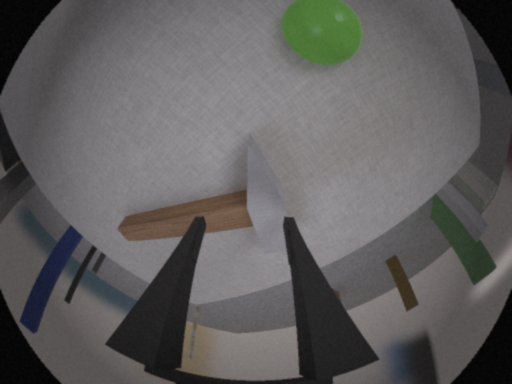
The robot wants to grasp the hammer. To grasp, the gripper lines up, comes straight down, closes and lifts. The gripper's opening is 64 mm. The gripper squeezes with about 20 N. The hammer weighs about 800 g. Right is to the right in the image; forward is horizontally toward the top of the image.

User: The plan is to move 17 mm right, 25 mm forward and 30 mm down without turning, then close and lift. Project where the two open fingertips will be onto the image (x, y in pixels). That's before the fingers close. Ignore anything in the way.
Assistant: [226, 175] and [300, 175]

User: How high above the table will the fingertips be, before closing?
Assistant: 11 mm

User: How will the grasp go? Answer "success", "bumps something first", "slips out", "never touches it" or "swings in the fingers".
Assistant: swings in the fingers

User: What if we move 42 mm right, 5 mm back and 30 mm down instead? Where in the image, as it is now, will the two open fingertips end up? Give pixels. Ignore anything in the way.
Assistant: [256, 203] and [319, 202]

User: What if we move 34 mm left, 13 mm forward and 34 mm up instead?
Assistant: [148, 238] and [236, 245]

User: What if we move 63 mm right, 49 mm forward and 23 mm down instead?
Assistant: [283, 152] and [355, 156]

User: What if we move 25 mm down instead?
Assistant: [211, 202] and [280, 202]

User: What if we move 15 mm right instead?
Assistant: [223, 221] and [301, 220]

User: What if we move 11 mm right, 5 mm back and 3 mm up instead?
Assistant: [219, 228] and [296, 227]

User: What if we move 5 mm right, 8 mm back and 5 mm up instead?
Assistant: [212, 232] and [289, 232]
